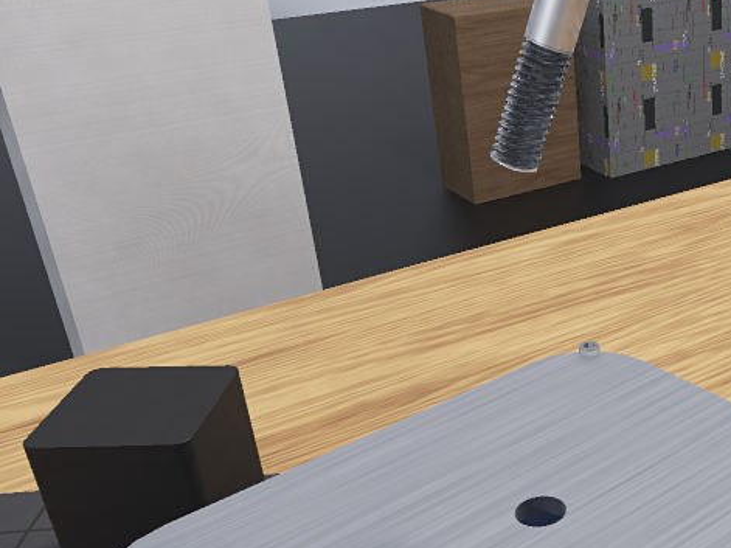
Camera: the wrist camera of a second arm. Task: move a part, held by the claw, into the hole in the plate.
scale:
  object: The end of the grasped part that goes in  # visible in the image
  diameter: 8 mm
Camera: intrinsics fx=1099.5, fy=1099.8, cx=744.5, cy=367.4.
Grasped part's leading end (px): [513, 163]
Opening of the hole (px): [540, 511]
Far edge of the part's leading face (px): [512, 156]
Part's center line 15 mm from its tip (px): [540, 73]
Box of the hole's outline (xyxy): [514, 496, 566, 526]
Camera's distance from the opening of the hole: 20.9 cm
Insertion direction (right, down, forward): [-0.01, 0.87, 0.49]
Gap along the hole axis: 65.4 mm
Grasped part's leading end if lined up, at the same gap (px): [508, 172]
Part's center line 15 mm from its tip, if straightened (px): [504, 69]
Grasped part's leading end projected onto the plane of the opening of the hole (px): [544, 496]
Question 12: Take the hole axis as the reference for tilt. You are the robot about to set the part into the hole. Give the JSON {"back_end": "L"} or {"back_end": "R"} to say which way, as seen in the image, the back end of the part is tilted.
{"back_end": "R"}
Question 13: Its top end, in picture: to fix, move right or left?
left
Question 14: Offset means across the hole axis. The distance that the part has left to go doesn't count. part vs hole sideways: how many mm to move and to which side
0.9 mm, left
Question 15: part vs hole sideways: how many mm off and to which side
0.9 mm, right
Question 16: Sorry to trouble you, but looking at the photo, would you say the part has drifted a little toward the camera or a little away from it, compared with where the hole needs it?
away
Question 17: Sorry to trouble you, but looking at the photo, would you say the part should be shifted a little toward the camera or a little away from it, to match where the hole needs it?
toward
